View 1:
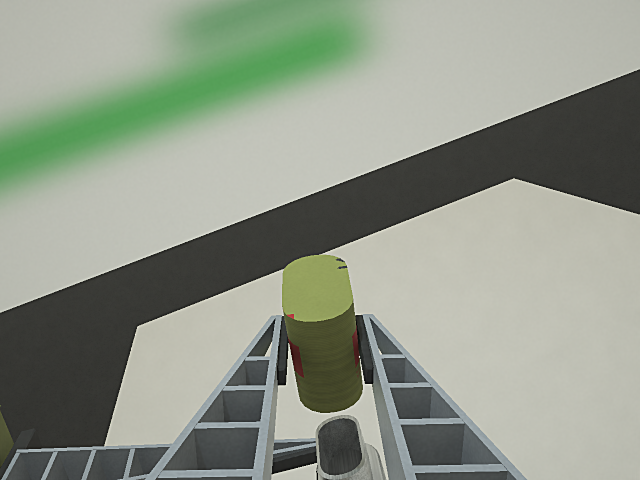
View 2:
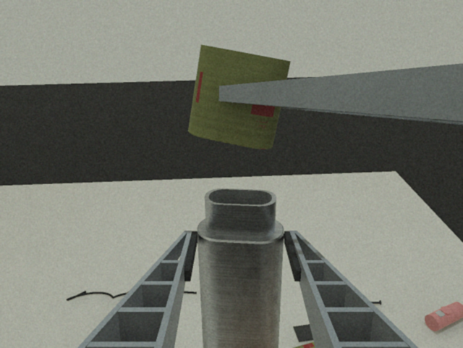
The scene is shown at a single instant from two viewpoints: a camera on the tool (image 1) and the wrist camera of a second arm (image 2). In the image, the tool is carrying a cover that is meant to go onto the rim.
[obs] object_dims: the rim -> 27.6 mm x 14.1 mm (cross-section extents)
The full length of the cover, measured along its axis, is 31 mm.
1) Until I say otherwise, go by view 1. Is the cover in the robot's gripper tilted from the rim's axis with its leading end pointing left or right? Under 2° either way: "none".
Left

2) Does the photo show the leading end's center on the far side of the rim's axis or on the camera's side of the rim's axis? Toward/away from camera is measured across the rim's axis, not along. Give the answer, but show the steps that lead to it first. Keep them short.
View 1: leading end at (328, 372), rim at (339, 444)
View 2: leading end at (230, 138), rim at (240, 196)
Let g be the gap along the axis, d the offset away from view 1's camera, and s the offset to the right in view 1
s ≈ 3.3 mm
In view 1 it looks 19.7 mm out along the axis: 0.78 g + 0.62 d - 0.01 s = 19.7
In view 2 it looks -3.6 mm across the axis (right is positive): -1.0 d - 0.01 s = -3.6
Solving: g = 22.5 mm, d = 3.6 mm
Answer: Far side

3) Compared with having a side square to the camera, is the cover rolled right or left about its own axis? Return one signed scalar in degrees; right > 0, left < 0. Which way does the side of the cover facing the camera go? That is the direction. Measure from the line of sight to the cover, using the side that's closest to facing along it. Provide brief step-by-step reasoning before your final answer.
Across its leading end, its midline runs from (298, 376) to (359, 368)
Square to the camera, that would run from (298, 377) to (359, 367)
So it's rolled about 2° left
Answer: -2

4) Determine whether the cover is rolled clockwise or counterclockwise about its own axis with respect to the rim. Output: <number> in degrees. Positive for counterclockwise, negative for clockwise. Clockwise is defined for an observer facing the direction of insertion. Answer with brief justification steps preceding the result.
Across its leading end, its midline runs from (298, 376) to (359, 368)
Matched to the rim, that would run from (298, 377) to (359, 367)
So it's rolled about 2° clockwise
Answer: -2

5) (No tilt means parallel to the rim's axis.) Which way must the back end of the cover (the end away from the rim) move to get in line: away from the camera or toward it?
Away from the camera

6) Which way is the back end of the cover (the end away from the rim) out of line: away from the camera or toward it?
Toward it

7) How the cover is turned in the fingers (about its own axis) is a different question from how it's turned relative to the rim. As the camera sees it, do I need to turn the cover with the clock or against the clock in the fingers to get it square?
with

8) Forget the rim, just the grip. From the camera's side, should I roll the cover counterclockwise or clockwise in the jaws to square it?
clockwise

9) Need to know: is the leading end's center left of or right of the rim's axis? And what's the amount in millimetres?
Right, 3.3 mm

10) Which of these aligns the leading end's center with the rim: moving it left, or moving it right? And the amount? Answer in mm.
Left, 3.3 mm
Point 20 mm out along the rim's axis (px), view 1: (322, 389)
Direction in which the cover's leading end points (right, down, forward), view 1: [0.12, 0.87, 0.48]
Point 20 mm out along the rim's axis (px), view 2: (240, 147)
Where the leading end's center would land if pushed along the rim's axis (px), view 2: (231, 193)
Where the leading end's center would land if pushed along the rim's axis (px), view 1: (347, 433)

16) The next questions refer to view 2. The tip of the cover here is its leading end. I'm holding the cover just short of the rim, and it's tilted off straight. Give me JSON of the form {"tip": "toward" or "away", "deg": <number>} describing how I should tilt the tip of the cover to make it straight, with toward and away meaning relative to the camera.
{"tip": "away", "deg": 6}

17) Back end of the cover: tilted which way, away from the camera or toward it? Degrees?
Away from the camera, 6°

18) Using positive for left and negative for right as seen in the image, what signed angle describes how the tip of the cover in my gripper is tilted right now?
11°

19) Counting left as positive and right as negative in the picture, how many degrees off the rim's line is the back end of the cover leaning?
-11°
